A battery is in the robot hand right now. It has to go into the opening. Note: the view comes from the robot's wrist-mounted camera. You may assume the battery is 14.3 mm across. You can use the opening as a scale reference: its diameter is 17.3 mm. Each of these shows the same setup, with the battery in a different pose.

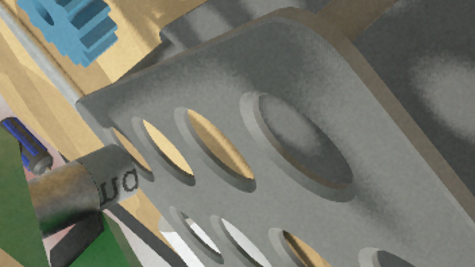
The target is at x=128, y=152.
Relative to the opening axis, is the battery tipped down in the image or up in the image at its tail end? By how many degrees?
up, 14°
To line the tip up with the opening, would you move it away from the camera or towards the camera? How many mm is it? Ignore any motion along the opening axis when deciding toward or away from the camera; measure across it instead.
away, 5.5 mm

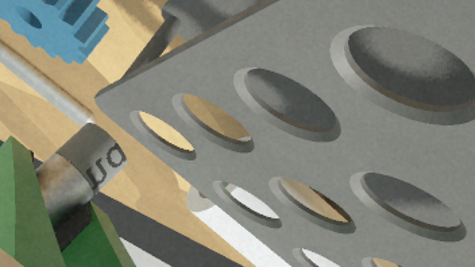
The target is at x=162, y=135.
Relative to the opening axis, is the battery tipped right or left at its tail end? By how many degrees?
left, 10°
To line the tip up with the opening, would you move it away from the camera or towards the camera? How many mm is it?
away, 3.6 mm

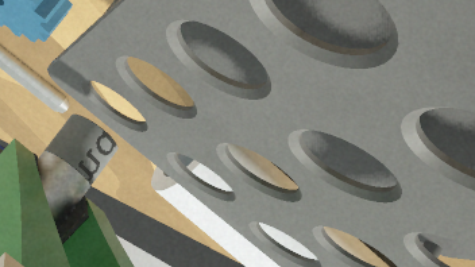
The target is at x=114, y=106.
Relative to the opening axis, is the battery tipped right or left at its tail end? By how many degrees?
0°
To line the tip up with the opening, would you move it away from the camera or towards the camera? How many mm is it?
0.0 mm

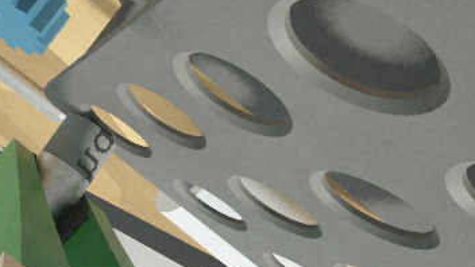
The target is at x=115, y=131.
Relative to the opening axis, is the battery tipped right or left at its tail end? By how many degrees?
right, 1°
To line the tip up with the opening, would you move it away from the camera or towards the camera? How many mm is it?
towards, 10.1 mm

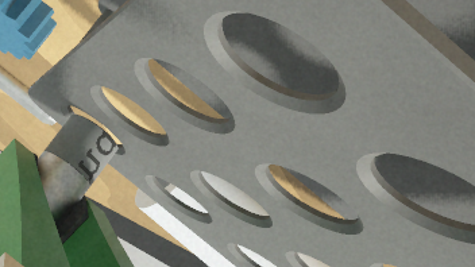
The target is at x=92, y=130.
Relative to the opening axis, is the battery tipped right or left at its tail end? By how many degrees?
0°
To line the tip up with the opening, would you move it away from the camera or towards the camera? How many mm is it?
away, 3.7 mm

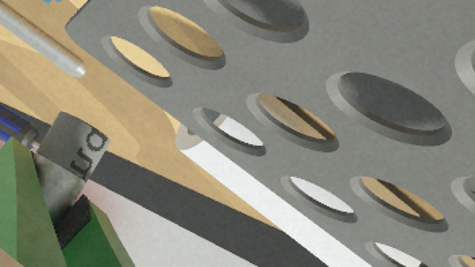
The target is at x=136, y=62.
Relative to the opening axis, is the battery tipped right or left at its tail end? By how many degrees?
right, 4°
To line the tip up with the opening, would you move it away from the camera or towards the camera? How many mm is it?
towards, 4.9 mm

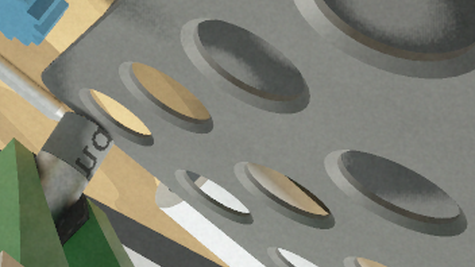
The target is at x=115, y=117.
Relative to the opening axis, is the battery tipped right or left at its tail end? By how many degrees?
right, 4°
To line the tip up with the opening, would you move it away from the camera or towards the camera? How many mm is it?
towards, 17.7 mm

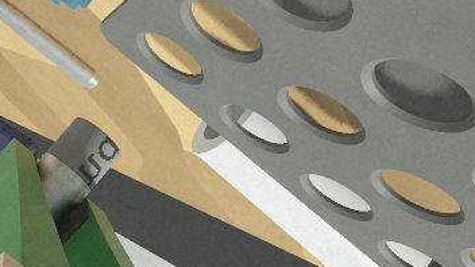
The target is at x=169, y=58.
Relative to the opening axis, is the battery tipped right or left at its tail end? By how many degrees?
left, 3°
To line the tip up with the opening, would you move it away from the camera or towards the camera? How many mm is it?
away, 0.3 mm
